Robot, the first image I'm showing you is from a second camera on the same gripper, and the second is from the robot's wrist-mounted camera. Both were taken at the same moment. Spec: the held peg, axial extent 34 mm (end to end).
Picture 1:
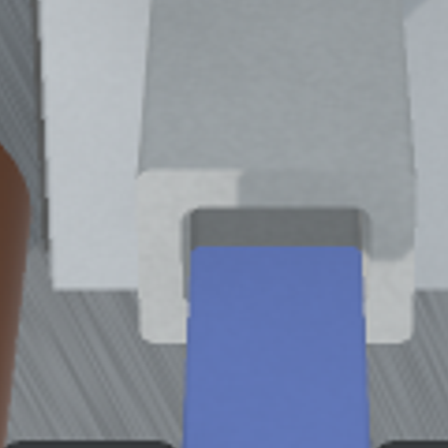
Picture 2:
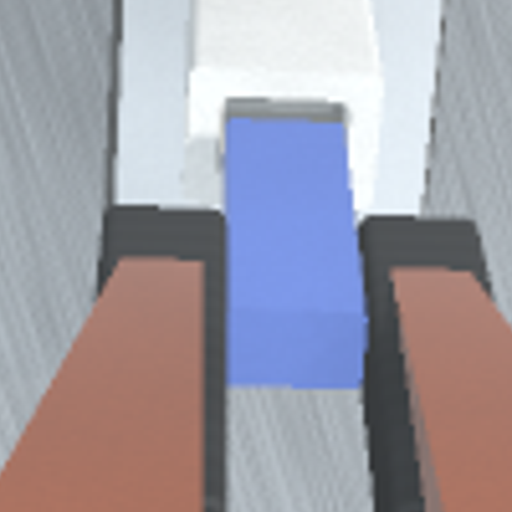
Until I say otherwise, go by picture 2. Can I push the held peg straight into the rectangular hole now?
Yes. It's lined up and straight, so push it straight in.
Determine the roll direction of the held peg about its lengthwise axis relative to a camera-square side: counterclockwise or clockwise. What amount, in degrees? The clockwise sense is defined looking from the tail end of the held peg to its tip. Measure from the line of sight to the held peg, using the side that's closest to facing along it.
Clockwise, 7°
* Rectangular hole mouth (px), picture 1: (276, 258)
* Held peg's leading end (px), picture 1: (276, 290)
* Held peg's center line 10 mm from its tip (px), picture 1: (276, 396)
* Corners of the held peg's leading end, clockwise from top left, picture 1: (190, 246), (362, 246), (360, 333), (191, 333)
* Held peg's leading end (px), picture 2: (283, 154)
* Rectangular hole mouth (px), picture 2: (282, 139)
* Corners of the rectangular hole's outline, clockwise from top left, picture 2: (224, 101), (345, 107), (339, 177), (220, 172)
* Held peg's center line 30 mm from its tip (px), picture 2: (293, 323)
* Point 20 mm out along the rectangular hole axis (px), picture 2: (288, 244)
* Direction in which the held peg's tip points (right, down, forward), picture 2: [-0.07, -0.35, 0.93]
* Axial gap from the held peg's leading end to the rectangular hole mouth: 3.2 mm
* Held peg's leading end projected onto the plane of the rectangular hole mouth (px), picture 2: (282, 139)
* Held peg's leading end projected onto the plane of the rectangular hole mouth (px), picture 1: (276, 258)
